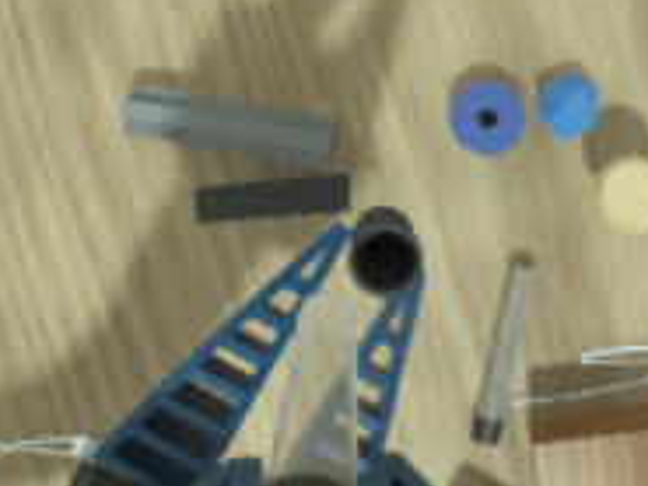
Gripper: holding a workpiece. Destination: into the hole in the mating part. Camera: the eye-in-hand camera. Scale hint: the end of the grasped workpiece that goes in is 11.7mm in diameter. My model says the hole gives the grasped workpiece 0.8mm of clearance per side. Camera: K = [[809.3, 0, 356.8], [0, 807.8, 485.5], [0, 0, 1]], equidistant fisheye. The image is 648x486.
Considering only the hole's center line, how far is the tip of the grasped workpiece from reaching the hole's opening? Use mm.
Can't tell exactly from nearly end-on: roughly 2 to 20 mm. A look from the side would settle it.
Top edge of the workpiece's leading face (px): [328, 291]
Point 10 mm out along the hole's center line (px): [387, 268]
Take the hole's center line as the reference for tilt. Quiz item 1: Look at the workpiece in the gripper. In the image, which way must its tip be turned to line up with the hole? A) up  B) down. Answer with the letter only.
B
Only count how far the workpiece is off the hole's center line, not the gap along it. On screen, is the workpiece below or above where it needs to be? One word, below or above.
below
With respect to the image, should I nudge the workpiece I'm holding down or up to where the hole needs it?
up
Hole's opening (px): [386, 261]
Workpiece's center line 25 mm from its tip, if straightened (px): [321, 349]
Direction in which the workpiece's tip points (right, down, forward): [0.00, -0.52, 0.85]
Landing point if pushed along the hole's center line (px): [332, 300]
